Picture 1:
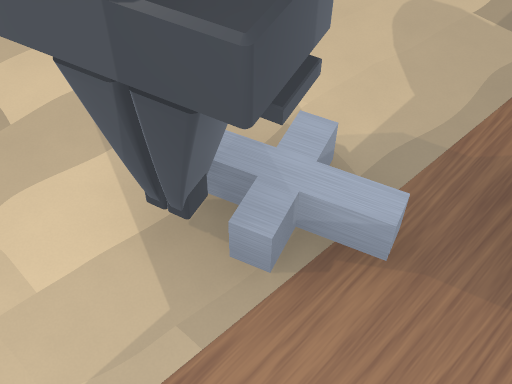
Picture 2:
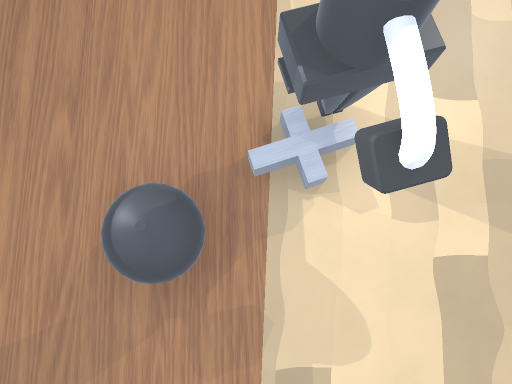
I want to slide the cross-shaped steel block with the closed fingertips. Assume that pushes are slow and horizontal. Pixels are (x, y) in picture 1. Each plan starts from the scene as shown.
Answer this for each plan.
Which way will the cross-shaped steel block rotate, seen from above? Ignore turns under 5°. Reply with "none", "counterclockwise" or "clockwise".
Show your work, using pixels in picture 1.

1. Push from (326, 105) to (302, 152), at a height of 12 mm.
Center of mass: (285, 187)
The line of the push goes through the center of mass.
That leaves almost no lever to turn it.
Answer: none

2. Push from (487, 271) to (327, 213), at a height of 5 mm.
Center of mass: (285, 187)
Looking along the push, its line passes 1 mm left of the center of mass.
That leaves almost no lever to turn it.
Answer: none

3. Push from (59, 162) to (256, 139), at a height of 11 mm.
Center of mass: (285, 187)
Looking along the push, its line passes 26 mm left of the center of mass.
Pushing on the left turns it clockwise.
Answer: clockwise

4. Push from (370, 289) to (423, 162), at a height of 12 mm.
Center of mass: (285, 187)
Looking along the push, its line passes 43 mm right of the center of mass.
Pushing on the right turns it counterclockwise.
Answer: counterclockwise

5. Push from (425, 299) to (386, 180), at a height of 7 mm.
Center of mass: (285, 187)
Looking along the push, its line passes 40 mm right of the center of mass.
Pushing on the right turns it counterclockwise.
Answer: counterclockwise

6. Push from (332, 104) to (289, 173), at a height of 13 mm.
Center of mass: (285, 187)
Looking along the push, its line passes 1 mm right of the center of mass.
That leaves almost no lever to turn it.
Answer: none
